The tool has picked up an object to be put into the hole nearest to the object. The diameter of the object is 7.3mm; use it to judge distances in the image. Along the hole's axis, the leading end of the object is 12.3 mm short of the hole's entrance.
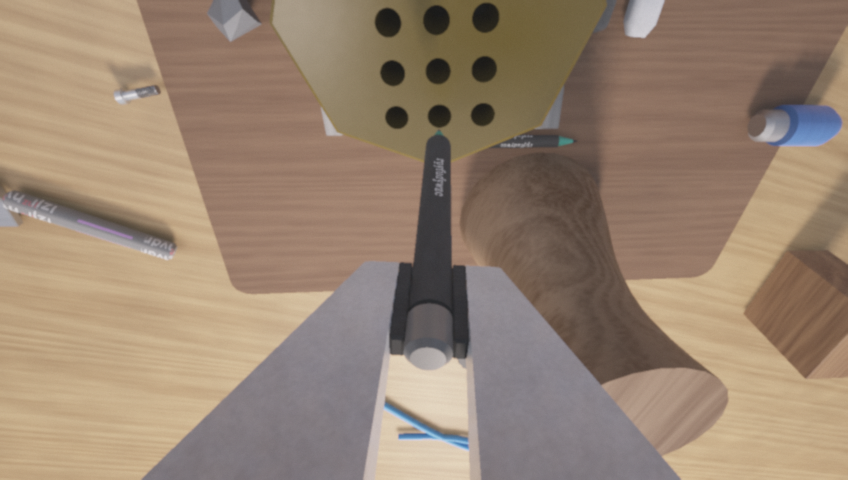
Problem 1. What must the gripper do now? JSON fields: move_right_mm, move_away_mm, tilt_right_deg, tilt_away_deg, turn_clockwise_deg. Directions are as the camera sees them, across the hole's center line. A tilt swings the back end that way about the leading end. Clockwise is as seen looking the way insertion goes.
{"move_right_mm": -0.1, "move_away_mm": 0.0, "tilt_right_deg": 0, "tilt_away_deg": 0, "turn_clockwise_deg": 0}
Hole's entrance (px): (439, 116)
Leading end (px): (439, 130)
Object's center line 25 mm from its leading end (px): (437, 166)
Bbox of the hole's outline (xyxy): [427, 104, 451, 127]
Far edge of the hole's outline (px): (438, 127)
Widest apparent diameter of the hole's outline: 24 px
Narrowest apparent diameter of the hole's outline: 23 px
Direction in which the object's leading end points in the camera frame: [0.05, -0.59, 0.80]
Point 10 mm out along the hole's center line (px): (438, 127)
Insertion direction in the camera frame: [0.05, -0.59, 0.80]
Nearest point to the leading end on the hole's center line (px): (438, 130)
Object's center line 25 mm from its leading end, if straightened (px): (437, 166)
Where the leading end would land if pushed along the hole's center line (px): (439, 116)
